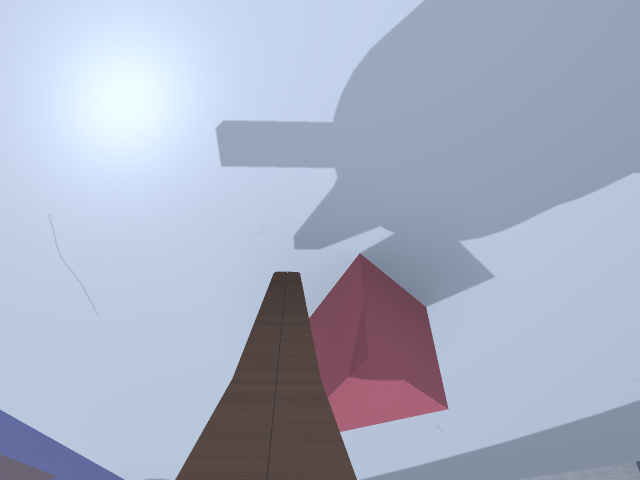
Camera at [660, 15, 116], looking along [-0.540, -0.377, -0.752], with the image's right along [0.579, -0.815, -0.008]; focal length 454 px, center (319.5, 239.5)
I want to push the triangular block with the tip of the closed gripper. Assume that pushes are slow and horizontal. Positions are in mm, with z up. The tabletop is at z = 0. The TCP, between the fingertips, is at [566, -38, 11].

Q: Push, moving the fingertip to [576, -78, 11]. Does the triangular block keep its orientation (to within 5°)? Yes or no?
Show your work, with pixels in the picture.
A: The push goes from [287, 276] to [399, 306].
In the picture, it goes mostly right.
The center of mass is at [358, 351]. Projected to the push's height, it's at [357, 328].
The push's line passes above the center of mass.
Pushing right, above the center of mass, turns it clockwise.
Answer: No

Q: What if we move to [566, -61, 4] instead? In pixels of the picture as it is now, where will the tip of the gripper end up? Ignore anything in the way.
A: [342, 289]
